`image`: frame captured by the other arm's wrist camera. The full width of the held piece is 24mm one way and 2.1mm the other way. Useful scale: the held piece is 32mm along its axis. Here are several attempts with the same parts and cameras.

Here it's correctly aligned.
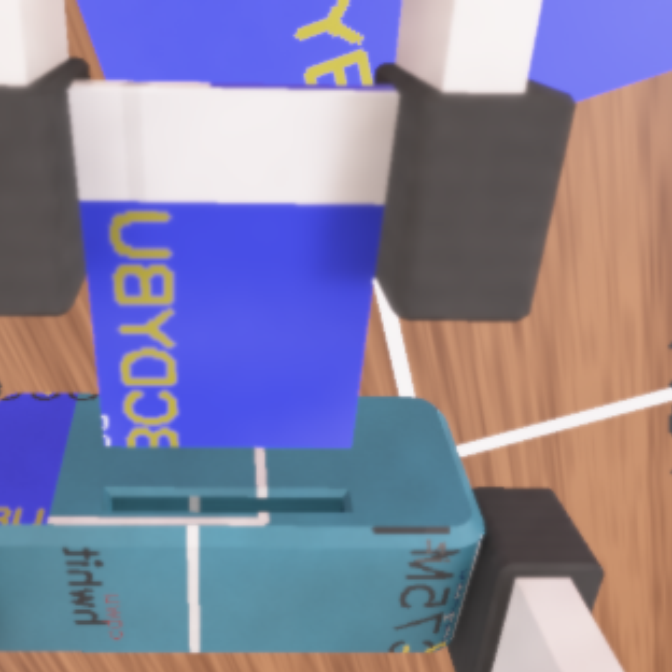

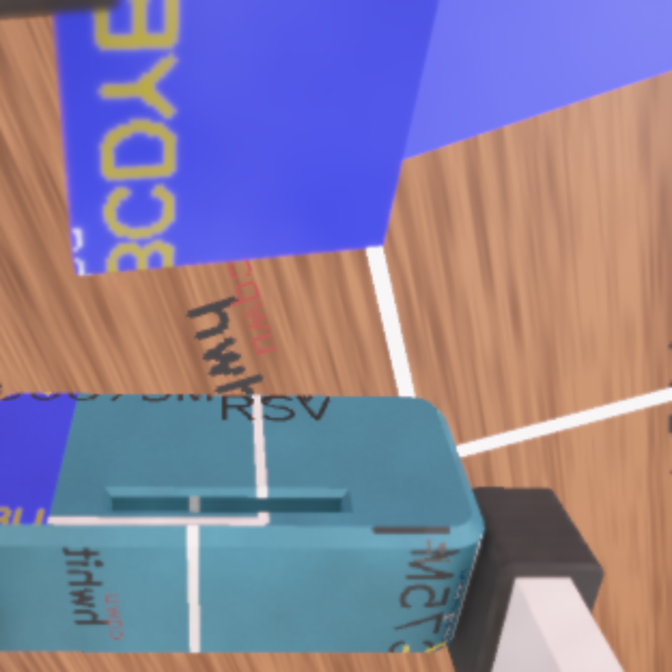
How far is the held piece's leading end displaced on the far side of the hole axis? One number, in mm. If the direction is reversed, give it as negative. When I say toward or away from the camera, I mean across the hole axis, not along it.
-5.7
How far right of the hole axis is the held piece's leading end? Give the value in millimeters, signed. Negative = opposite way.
0.1
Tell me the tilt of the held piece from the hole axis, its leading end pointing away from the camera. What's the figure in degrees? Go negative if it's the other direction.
7.8
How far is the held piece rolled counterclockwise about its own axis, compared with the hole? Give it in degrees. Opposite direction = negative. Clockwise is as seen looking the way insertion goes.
15.7
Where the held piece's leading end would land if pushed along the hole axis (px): (227, 536)
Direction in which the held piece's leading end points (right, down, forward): [-0.07, 0.66, 0.75]

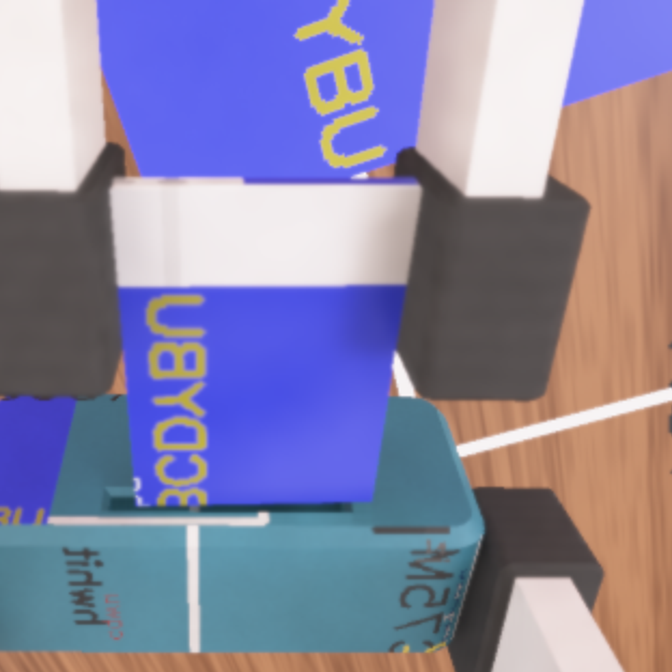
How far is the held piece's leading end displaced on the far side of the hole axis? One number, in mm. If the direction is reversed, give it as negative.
-0.7
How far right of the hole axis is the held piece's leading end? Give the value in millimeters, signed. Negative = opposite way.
2.8
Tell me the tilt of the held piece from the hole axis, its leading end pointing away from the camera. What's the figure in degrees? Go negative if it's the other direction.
0.3
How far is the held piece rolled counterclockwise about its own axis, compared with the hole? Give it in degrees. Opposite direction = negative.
1.9
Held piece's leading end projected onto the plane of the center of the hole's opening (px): (253, 504)
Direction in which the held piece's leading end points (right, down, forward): [-0.01, 0.75, 0.66]

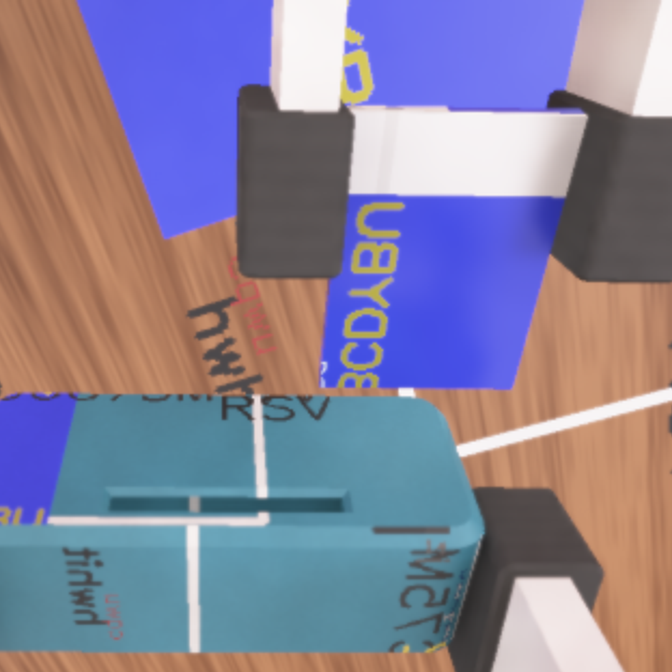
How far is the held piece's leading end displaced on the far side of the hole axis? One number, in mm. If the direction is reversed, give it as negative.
26.1
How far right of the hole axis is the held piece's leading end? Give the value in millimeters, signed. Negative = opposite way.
19.6
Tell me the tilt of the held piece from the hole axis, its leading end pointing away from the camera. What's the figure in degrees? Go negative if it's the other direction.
0.0
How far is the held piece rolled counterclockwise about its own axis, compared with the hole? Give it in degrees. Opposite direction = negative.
0.0
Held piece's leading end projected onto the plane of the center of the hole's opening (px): (414, 385)
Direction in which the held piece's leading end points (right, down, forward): [-0.02, 0.76, 0.65]

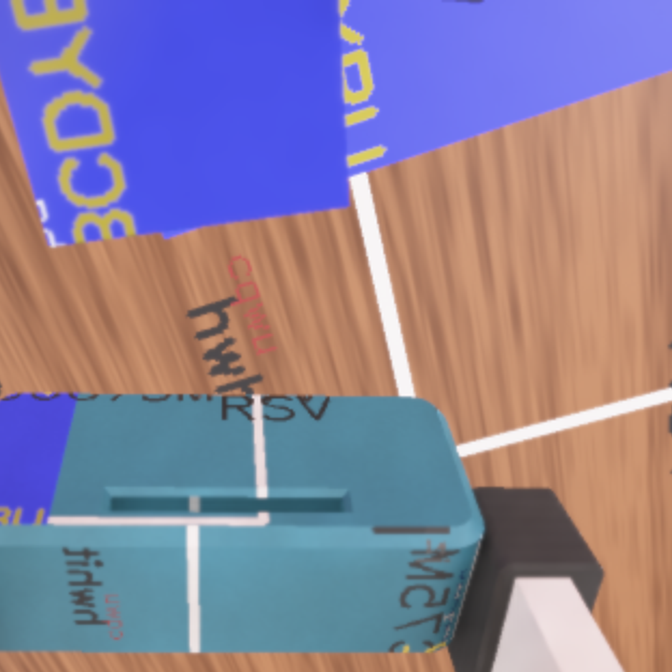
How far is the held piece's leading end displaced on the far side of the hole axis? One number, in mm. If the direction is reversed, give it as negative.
-1.2
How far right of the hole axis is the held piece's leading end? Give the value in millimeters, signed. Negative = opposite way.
-2.8
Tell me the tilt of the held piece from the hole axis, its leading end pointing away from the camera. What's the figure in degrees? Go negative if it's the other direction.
-1.2
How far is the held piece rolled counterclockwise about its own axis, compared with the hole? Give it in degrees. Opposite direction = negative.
-1.7
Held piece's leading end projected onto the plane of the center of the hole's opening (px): (200, 506)
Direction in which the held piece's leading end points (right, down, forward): [0.14, 0.76, 0.63]

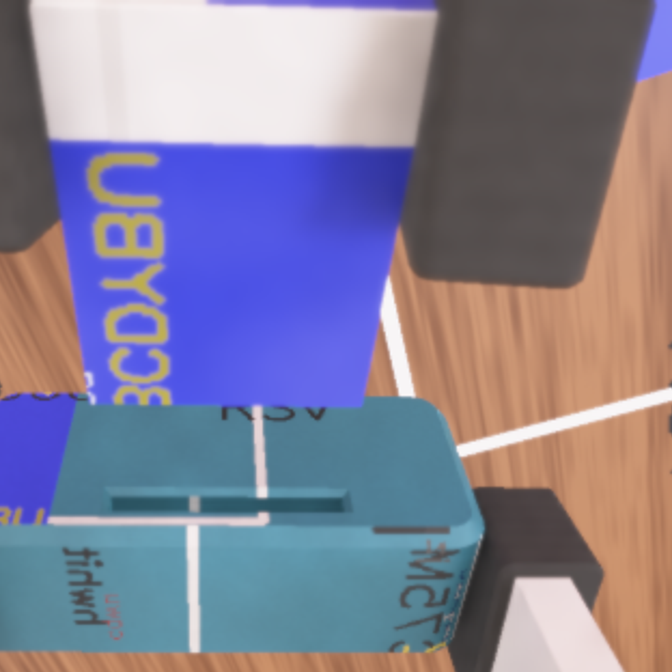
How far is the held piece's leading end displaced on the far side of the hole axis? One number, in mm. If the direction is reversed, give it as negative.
-3.8
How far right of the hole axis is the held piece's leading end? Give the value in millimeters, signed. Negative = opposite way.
-0.3
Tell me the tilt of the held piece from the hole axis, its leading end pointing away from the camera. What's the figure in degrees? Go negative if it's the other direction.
10.6
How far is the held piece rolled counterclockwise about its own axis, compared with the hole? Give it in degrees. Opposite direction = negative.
0.0
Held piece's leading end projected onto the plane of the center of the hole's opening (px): (224, 523)
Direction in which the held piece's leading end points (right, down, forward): [-0.02, 0.62, 0.78]

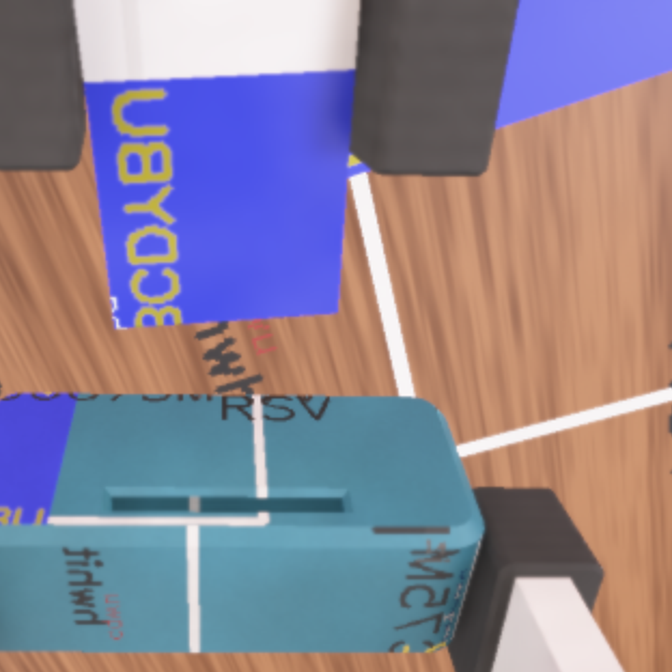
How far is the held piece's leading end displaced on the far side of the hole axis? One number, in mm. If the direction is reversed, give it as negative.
15.3
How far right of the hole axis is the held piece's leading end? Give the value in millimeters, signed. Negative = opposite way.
-0.4
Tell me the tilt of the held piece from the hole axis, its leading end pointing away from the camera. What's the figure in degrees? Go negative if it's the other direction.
0.2
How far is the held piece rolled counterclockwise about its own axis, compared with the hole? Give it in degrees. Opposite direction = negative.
5.6
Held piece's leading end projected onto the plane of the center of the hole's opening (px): (224, 417)
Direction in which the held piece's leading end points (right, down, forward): [0.02, 0.75, 0.66]

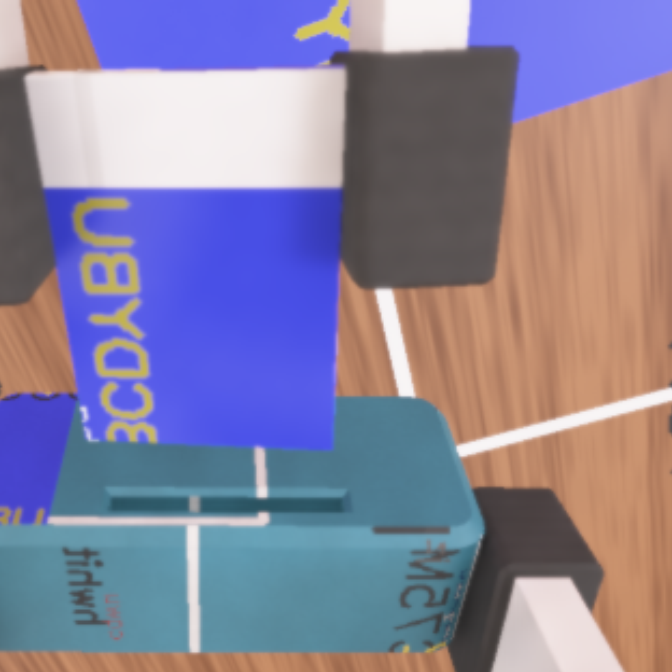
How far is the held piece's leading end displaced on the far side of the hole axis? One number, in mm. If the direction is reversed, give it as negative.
-0.9
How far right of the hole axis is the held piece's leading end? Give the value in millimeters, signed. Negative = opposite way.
-1.9
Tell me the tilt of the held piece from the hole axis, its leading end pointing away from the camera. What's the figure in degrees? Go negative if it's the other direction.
-4.1
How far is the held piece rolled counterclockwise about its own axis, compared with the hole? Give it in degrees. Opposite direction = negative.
-9.1
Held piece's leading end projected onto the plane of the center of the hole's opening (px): (208, 505)
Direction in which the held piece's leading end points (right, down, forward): [0.04, 0.80, 0.60]
